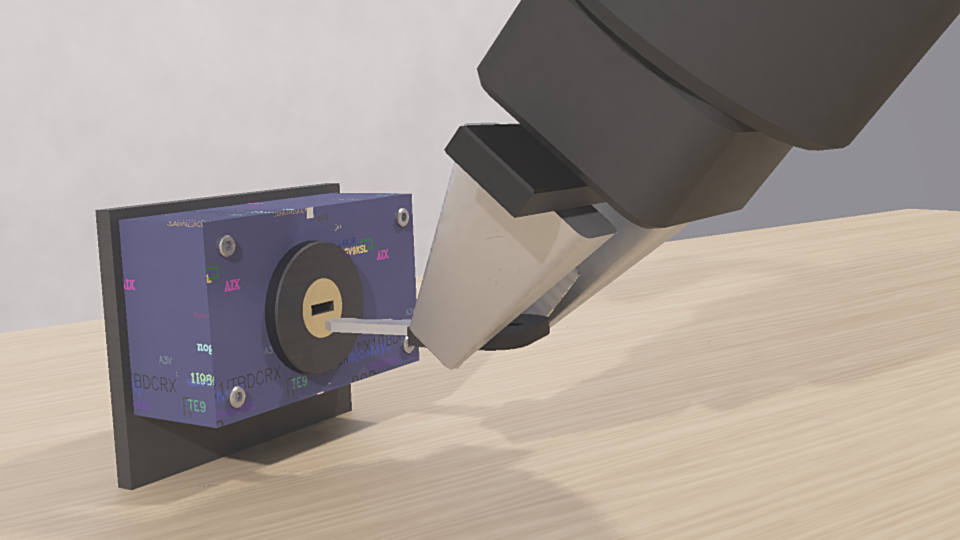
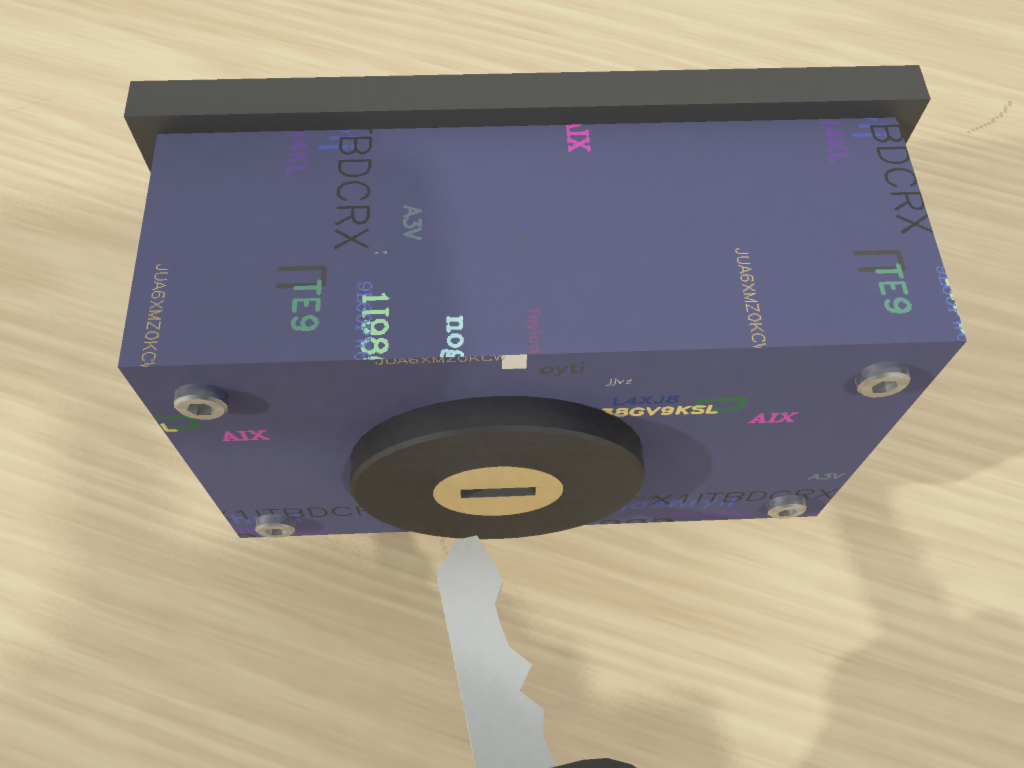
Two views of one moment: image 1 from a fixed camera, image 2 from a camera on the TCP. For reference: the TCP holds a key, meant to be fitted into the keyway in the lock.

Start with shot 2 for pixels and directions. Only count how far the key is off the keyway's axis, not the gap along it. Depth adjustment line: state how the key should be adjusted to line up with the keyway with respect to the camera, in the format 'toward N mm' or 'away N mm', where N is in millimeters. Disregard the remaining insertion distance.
toward 2.7 mm
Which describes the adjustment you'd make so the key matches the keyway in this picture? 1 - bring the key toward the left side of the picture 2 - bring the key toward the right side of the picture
2
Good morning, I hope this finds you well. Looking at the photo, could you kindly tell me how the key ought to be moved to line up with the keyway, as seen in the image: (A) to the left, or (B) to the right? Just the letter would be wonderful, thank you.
B
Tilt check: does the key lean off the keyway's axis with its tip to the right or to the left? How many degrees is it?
Left, 10.7°
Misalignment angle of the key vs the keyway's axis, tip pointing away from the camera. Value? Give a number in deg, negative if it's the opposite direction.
-0.3
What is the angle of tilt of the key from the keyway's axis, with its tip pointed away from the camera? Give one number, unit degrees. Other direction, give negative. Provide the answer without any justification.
-0.3
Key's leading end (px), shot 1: (327,323)
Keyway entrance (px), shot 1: (322,307)
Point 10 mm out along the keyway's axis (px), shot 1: (356,310)
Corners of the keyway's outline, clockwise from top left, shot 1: (310,305), (333,299), (334,310), (311,316)
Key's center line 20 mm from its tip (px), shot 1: (408,327)
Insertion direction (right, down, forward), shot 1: [-0.83, -0.04, 0.56]
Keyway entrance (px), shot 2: (498,492)
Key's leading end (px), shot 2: (466,541)
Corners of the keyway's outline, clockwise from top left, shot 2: (460,489), (536,486), (535,495), (460,498)
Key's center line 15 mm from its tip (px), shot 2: (498,686)
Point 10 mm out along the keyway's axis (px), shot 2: (502,587)
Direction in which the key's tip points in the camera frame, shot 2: [-0.23, -0.86, 0.45]
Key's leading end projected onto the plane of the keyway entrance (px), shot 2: (465,503)
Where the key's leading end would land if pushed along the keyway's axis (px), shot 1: (313,322)
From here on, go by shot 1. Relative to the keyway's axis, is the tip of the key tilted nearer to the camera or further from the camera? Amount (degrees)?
Nearer, 10.5°
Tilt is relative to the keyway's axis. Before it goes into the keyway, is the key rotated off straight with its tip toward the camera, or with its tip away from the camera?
It's rotated with its tip toward the camera.
